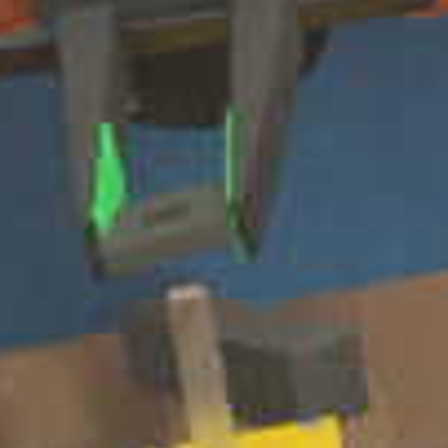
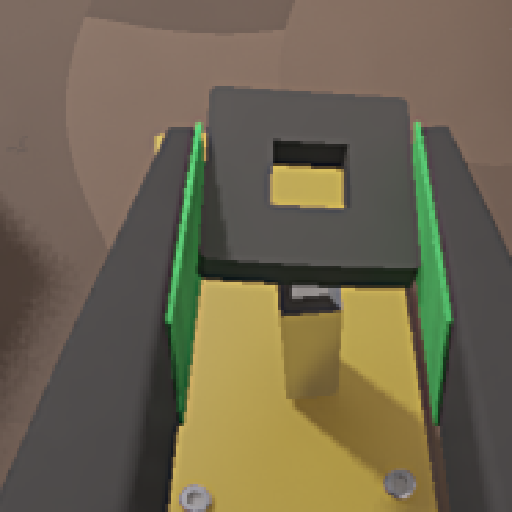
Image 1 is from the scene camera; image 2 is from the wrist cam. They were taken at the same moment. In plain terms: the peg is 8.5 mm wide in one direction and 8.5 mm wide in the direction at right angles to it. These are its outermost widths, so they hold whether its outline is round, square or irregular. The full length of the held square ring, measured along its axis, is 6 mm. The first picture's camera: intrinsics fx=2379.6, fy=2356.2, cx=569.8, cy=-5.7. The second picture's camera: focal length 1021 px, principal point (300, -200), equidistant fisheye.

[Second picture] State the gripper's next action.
Swing the held square ring's top 7 degrees to the left and 6 degrees nearer to the camera, pivoting on its lower end. Turn it 5 degrees anticlockwise, as seen from its top. Shift the held square ring 0.65 cm nearer to the camera. Then push it straight on.
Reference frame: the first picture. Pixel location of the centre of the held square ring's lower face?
(174, 239)
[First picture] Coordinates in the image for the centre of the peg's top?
(185, 284)
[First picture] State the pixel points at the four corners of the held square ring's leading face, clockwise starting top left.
(120, 234), (238, 201), (230, 245), (106, 279)
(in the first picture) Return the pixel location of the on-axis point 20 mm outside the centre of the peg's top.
(169, 194)
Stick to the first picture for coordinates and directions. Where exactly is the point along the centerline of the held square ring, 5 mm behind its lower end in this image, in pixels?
(166, 218)
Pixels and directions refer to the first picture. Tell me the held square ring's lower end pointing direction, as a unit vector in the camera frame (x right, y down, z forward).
[0.26, 0.93, 0.27]
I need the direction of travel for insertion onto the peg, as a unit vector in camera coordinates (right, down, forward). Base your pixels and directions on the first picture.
[0.15, 0.97, 0.17]
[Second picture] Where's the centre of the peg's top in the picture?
(308, 280)
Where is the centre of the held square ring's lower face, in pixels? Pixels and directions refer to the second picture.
(305, 198)
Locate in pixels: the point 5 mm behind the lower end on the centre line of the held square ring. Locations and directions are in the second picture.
(310, 176)
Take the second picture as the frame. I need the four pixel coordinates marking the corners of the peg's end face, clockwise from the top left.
(289, 265), (324, 262), (328, 294), (292, 297)
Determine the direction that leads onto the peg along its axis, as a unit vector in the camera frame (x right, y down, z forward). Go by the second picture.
[0.01, 0.76, 0.65]
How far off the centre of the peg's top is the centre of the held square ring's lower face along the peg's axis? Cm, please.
1.17 cm
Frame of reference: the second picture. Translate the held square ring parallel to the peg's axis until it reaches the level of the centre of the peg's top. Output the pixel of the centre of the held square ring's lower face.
(306, 237)
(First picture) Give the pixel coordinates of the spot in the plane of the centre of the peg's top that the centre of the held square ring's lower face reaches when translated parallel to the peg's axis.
(183, 293)
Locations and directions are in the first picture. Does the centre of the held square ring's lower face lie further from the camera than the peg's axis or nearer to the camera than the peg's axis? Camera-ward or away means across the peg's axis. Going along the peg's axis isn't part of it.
nearer
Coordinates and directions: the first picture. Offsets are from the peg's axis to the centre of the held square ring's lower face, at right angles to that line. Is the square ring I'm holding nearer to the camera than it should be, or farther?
It's nearer than it should be.
